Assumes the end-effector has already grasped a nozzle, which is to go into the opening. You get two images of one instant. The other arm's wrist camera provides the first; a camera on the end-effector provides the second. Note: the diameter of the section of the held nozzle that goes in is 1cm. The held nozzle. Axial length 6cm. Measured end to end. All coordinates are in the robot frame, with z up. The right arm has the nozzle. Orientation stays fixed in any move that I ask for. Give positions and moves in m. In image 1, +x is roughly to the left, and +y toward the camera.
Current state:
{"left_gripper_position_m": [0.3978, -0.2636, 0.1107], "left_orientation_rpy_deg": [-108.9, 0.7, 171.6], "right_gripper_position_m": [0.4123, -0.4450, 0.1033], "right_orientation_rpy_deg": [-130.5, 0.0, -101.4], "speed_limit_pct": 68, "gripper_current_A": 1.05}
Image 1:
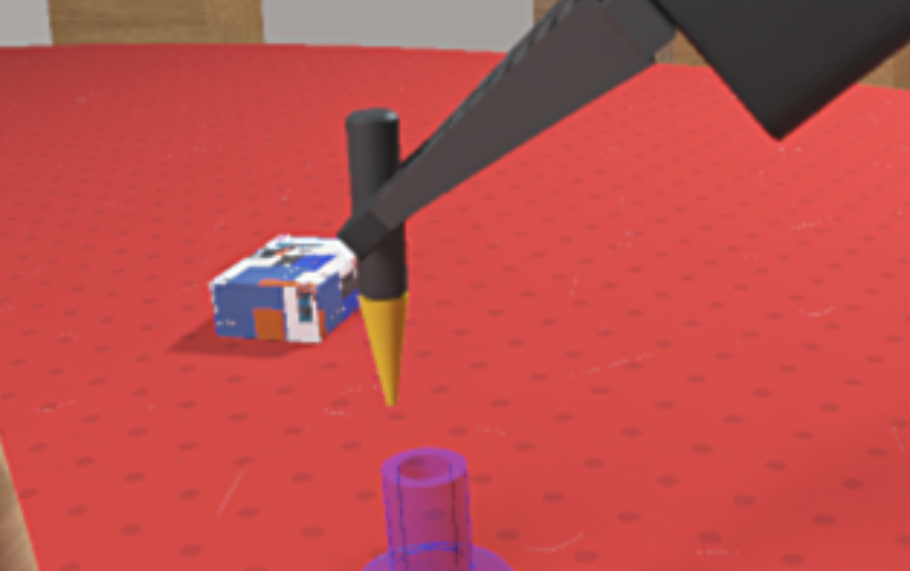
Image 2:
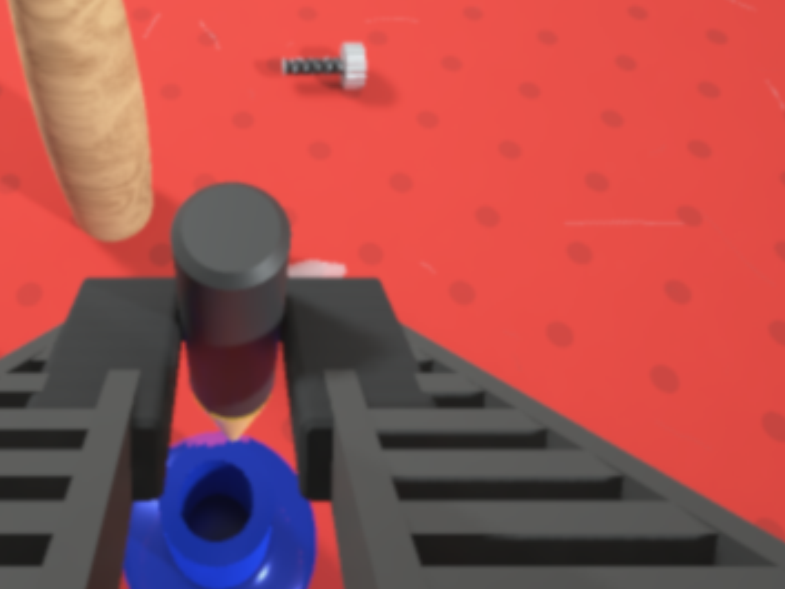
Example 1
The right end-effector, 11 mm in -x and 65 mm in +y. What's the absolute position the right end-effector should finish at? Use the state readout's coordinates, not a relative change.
[0.4013, -0.3800, 0.1033]
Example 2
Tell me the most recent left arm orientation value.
[-108.9, 0.7, 171.6]
